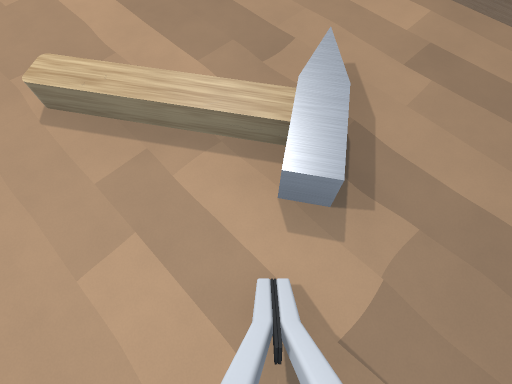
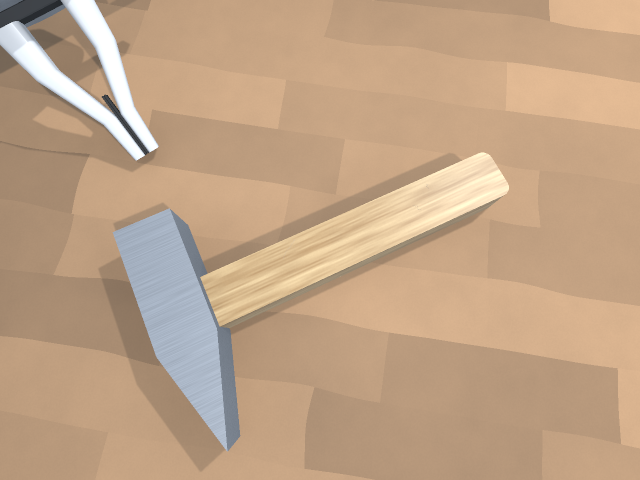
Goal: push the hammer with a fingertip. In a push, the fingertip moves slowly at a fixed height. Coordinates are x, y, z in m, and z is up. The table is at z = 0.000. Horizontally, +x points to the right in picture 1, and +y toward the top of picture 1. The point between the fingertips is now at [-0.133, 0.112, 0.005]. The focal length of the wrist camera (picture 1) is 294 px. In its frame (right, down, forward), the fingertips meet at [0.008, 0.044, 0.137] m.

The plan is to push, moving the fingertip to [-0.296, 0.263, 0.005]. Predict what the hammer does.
It slides, and turns clockwise by about 10° (seen from above).

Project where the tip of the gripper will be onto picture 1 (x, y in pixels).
[35, 64]
